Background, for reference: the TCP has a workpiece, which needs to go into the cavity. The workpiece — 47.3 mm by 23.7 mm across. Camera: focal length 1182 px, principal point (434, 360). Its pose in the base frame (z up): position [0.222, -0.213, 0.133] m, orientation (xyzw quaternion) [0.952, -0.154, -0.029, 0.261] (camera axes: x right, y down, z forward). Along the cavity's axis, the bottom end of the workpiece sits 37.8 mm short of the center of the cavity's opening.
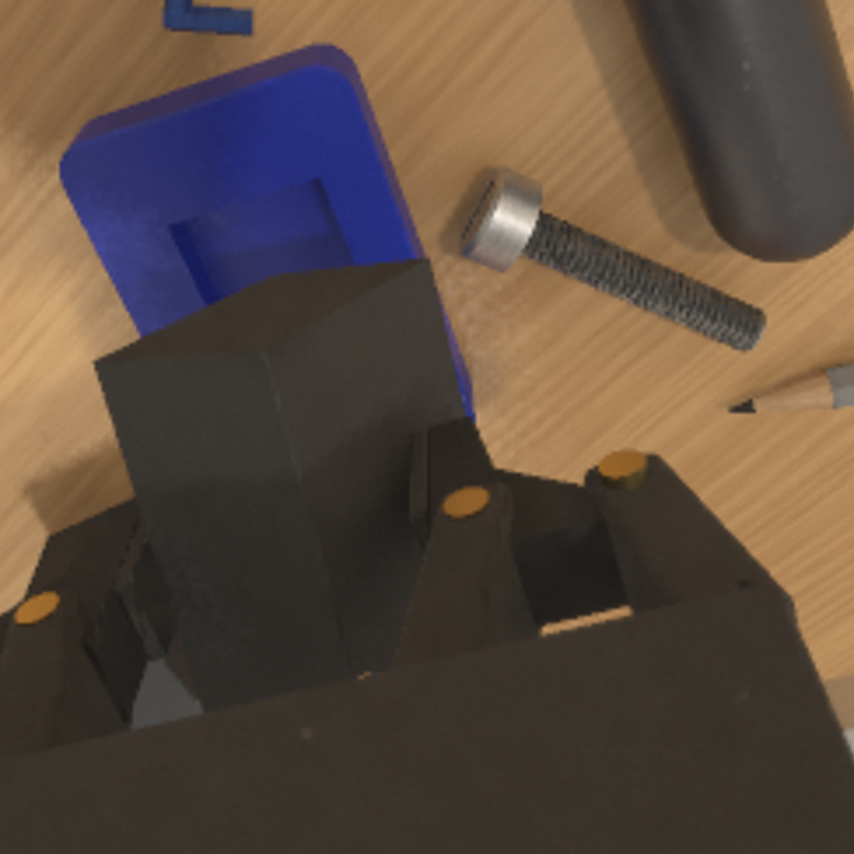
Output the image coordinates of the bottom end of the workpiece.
(393, 442)
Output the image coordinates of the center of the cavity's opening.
(301, 335)
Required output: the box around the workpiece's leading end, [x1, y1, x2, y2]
[274, 256, 512, 610]
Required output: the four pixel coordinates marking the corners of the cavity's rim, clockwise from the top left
(166, 226), (319, 177), (422, 433), (285, 472)
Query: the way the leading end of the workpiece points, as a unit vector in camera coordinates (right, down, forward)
[0.48, -0.34, 0.81]
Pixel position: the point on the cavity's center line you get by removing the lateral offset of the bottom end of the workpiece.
(280, 476)
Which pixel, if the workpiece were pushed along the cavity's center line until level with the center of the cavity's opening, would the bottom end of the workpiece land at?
(394, 304)
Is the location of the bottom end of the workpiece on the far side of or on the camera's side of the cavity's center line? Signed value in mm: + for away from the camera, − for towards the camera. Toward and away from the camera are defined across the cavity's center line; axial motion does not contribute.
-7
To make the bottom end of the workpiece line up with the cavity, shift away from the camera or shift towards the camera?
away
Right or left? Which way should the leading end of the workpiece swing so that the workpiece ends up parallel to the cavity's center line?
left
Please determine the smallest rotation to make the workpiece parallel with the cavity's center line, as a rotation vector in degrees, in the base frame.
[16, 26, 0]
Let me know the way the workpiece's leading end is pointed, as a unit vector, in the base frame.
[0.44, -0.26, -0.86]
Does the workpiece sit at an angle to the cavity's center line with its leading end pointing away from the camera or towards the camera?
away
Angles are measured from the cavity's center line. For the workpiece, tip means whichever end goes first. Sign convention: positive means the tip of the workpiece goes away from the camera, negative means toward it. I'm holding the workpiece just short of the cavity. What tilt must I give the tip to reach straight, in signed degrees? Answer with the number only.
-4
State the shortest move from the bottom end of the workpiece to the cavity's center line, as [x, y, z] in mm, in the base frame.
[-15.6, -0.4, 0.0]
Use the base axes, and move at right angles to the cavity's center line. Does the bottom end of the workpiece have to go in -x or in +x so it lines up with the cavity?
-x
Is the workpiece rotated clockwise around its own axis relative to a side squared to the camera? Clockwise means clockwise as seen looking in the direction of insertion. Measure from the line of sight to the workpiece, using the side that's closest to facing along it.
yes
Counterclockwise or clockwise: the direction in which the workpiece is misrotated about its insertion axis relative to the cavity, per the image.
clockwise
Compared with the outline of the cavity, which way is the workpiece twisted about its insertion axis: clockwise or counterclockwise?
It's twisted clockwise.
